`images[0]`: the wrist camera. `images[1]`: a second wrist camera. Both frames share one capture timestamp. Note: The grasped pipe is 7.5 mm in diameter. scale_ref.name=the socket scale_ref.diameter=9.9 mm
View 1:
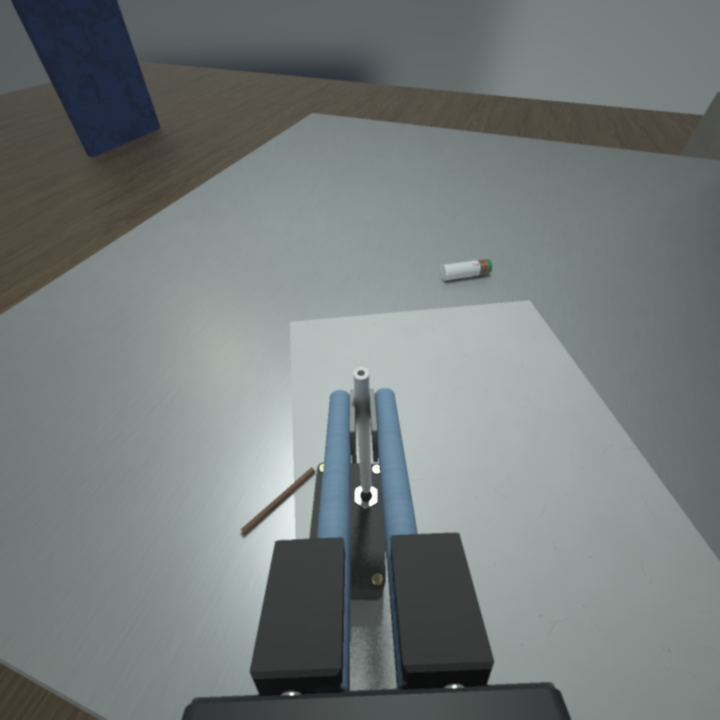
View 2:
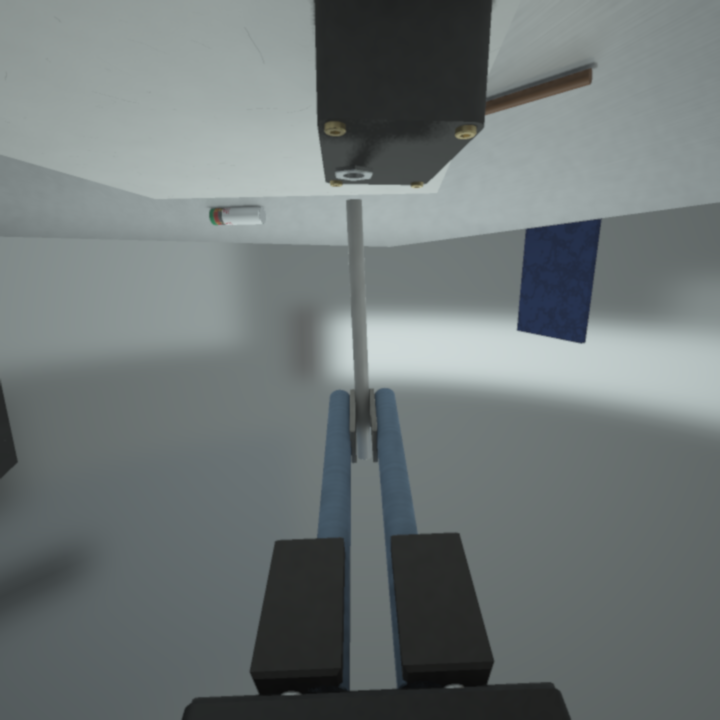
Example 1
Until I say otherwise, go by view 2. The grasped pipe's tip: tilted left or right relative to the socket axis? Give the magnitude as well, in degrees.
Left, 2 degrees
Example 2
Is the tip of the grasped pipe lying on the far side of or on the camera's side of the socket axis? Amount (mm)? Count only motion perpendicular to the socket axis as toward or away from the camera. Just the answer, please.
Far side, 2 mm
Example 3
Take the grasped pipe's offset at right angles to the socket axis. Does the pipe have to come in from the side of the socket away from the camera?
Yes
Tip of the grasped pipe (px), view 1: (366, 487)
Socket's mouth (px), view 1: (366, 495)
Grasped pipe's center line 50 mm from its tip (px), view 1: (364, 454)
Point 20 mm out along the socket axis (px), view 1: (366, 484)
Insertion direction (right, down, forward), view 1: [-0.01, 0.69, 0.73]
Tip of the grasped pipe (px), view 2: (353, 200)
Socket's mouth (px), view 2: (353, 175)
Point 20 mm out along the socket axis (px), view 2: (354, 222)
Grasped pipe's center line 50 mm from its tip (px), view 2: (358, 309)
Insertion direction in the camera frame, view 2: [0.00, -0.98, -0.21]
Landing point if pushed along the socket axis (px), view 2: (353, 176)
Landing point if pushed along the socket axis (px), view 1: (366, 493)
